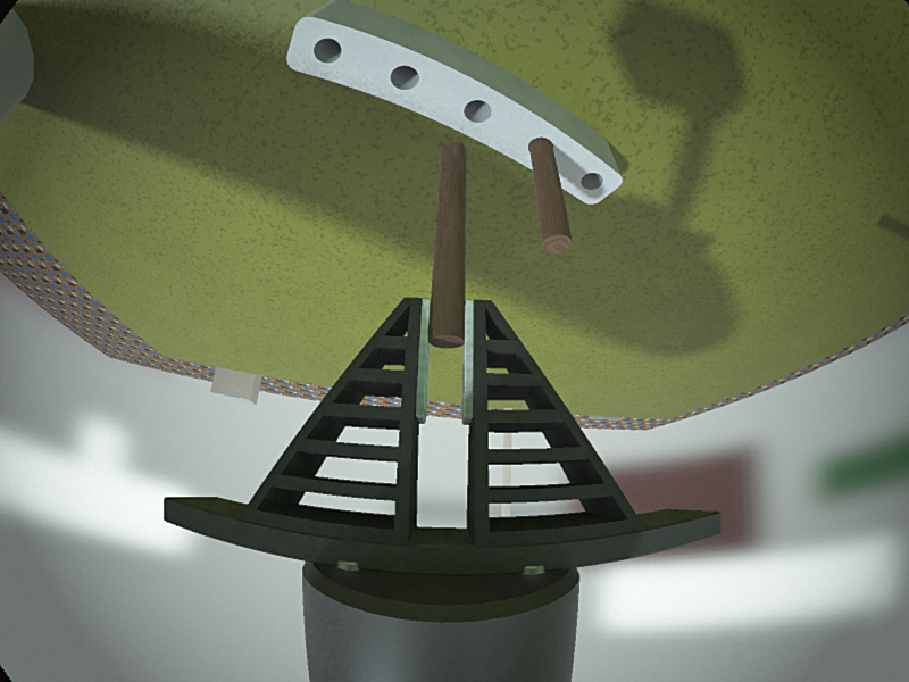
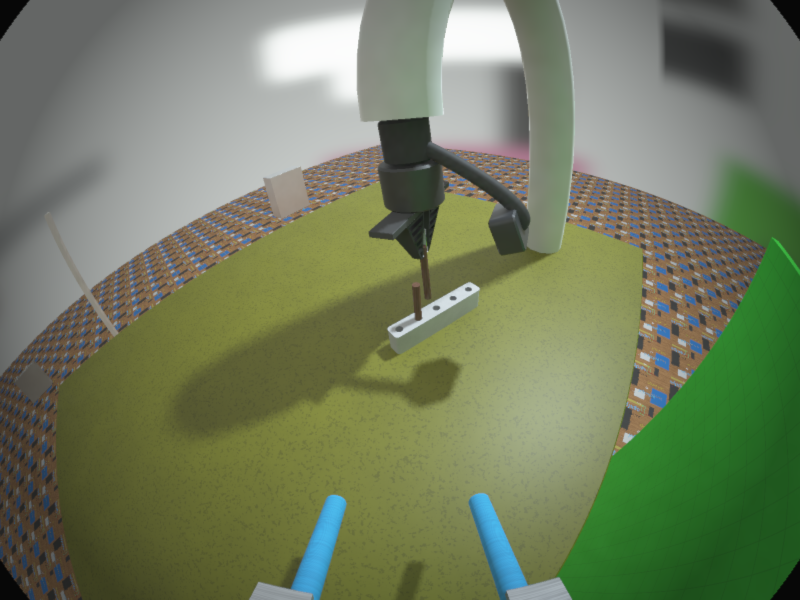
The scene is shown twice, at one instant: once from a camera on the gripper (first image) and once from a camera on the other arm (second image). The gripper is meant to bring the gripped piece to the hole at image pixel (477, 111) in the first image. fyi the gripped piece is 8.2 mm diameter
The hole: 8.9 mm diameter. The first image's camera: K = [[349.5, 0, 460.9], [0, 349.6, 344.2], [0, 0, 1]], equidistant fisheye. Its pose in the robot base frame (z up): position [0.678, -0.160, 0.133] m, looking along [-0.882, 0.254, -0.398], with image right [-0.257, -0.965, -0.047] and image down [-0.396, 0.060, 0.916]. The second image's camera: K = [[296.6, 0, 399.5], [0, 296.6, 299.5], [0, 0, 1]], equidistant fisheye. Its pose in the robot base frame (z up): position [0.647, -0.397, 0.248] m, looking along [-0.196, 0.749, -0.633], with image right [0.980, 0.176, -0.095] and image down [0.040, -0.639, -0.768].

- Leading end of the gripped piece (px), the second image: (428, 297)
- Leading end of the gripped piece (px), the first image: (454, 151)
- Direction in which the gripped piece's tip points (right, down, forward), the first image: [0.02, -0.93, 0.36]

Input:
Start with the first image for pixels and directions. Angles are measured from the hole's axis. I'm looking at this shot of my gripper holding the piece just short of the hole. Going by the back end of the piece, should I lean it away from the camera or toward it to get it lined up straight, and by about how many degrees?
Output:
Toward the camera, 2°
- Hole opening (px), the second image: (436, 307)
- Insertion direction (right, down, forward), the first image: [0.05, -0.92, 0.40]

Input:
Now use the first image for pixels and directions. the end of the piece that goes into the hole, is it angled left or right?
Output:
left
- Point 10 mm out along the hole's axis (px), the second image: (436, 301)
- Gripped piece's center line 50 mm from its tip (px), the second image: (424, 260)
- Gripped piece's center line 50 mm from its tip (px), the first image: (448, 275)
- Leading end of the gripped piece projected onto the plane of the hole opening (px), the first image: (455, 141)
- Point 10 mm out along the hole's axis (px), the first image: (477, 126)

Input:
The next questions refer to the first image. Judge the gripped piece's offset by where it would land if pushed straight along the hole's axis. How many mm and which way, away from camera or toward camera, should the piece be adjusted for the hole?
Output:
13 mm toward the camera.

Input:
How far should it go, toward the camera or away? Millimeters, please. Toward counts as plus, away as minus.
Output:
+13 mm
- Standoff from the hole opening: 6 mm
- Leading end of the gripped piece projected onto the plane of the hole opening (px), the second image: (428, 301)

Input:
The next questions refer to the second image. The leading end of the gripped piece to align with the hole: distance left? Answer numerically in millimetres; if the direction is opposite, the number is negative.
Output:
-9

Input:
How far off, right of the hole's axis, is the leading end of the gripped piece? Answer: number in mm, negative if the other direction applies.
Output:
-9

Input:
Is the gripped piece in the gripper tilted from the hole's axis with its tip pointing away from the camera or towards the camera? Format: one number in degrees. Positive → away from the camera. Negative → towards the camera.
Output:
1

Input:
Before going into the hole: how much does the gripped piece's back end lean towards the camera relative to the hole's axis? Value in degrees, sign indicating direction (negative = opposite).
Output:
1
